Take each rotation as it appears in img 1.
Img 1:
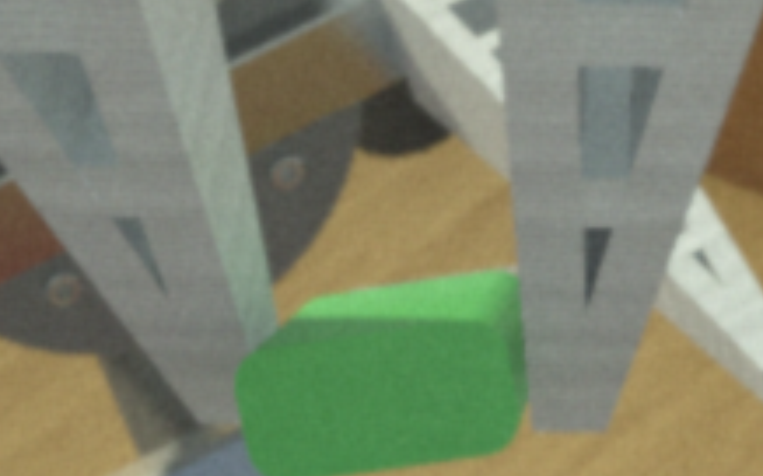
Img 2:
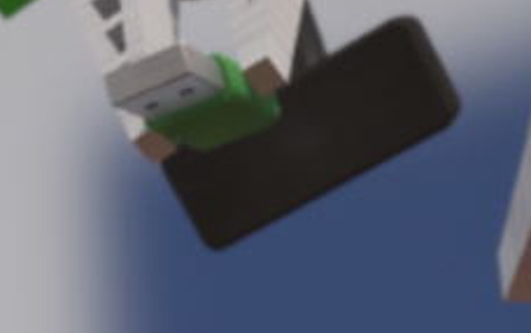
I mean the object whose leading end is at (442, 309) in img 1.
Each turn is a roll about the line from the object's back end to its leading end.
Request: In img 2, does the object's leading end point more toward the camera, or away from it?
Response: toward
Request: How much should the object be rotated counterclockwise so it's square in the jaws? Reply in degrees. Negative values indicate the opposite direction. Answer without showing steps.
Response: -10
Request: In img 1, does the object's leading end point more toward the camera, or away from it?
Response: away
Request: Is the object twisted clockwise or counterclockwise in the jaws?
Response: counterclockwise
